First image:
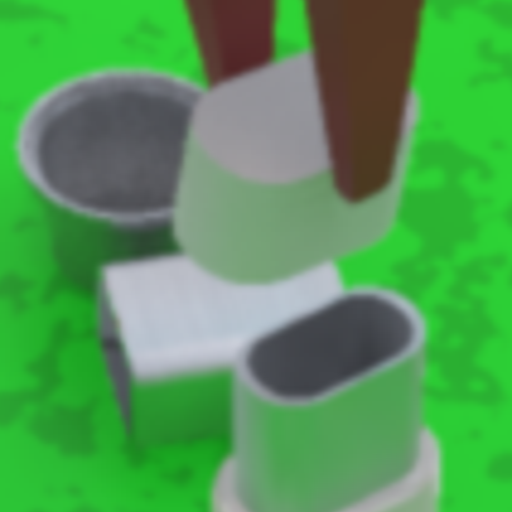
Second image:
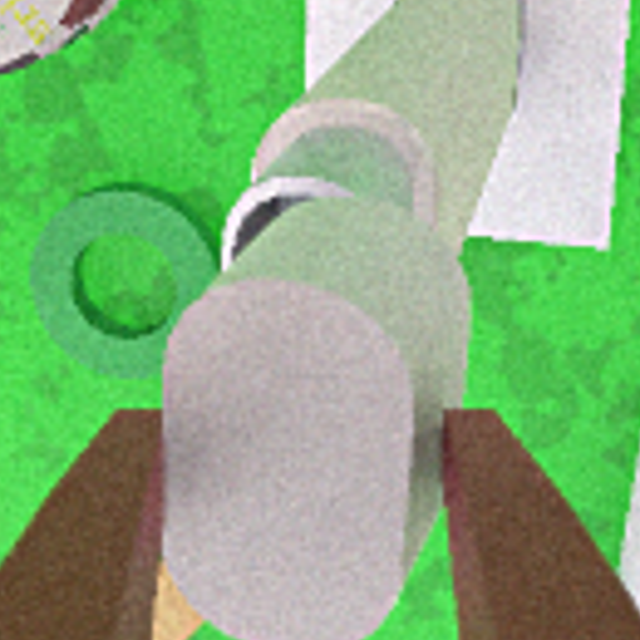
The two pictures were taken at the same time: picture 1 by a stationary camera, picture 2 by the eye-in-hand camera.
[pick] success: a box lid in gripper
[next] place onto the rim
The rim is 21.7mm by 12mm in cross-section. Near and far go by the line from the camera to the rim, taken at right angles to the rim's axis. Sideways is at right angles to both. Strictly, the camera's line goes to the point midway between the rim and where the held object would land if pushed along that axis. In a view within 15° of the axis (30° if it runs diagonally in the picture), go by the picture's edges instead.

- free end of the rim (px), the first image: (330, 346)
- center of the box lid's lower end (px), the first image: (284, 218)
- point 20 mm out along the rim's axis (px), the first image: (334, 208)
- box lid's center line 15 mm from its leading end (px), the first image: (304, 118)
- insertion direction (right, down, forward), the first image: [0.03, 0.76, 0.65]
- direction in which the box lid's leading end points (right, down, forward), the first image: [-0.09, 0.72, 0.68]
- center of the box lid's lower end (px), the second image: (353, 372)
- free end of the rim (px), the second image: (298, 317)
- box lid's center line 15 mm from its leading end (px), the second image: (284, 472)
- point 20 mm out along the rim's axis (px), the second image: (239, 413)
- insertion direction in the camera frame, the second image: [0.19, -0.29, 0.94]
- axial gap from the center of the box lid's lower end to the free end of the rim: 14.5 mm
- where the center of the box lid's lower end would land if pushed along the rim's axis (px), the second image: (384, 305)
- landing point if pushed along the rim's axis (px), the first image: (282, 317)
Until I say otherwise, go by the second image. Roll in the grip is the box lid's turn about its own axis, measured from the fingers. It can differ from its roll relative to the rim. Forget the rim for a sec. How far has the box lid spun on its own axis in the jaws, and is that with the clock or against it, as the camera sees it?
3 degrees with the clock
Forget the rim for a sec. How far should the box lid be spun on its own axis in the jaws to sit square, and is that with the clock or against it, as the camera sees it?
3 degrees against the clock
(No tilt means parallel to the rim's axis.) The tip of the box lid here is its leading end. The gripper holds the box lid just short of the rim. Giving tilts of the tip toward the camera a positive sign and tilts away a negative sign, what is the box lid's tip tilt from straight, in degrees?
+7°
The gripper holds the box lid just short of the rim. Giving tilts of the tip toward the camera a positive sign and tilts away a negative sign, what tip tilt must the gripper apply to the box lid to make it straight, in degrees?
-7°
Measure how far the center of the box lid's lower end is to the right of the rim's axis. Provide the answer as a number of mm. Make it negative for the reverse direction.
5.2
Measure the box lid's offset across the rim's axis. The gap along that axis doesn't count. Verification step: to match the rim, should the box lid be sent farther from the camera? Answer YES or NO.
YES
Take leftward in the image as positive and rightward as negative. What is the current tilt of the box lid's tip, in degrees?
-4°
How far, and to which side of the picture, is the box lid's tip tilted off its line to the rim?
4° to the right
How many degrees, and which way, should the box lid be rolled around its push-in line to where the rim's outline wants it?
2° counterclockwise.
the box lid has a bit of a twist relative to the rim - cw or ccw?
cw
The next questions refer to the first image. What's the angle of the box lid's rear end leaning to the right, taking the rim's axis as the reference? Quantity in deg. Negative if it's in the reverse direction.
7
